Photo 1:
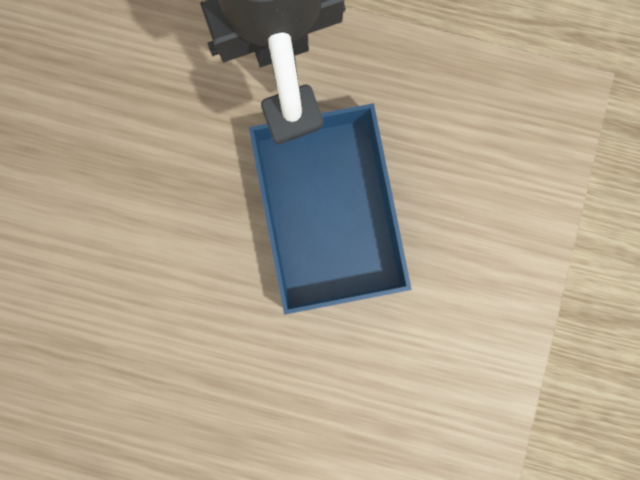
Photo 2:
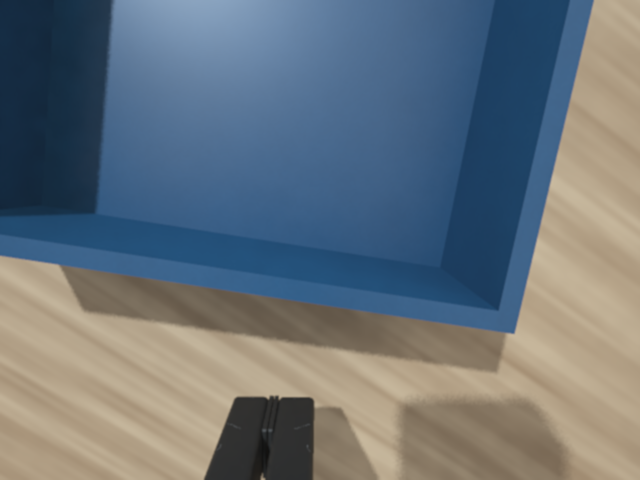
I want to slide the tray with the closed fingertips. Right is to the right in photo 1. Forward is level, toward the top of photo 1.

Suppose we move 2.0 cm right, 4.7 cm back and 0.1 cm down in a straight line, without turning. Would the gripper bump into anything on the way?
Yes.
